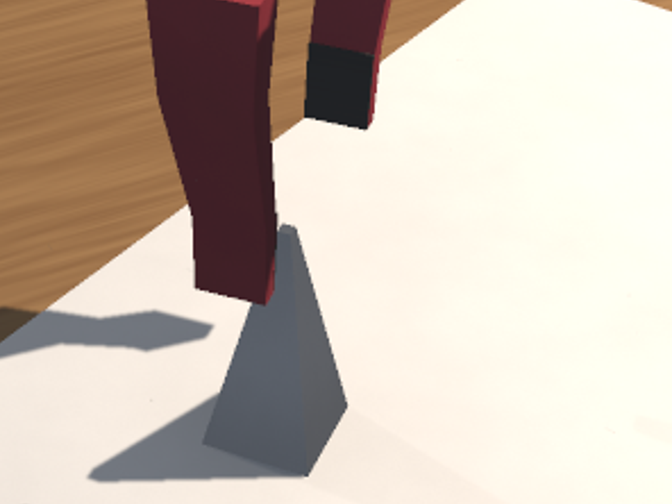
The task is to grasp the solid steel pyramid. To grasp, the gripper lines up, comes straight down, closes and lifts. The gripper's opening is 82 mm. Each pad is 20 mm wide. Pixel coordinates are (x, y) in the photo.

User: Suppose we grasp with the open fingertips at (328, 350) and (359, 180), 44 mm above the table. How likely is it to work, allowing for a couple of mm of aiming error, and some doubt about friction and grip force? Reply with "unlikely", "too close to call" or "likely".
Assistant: too close to call
